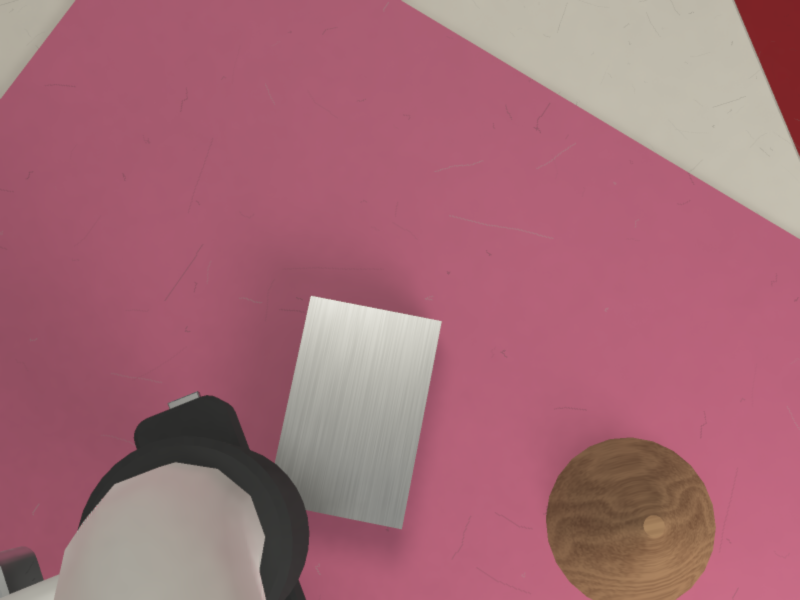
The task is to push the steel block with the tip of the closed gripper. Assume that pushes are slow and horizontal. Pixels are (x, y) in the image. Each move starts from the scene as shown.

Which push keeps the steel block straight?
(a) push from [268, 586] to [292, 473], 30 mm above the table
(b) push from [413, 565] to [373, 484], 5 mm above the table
(b)

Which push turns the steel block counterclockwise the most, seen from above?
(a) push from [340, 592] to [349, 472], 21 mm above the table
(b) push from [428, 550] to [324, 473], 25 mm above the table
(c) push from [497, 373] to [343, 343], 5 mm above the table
(c)
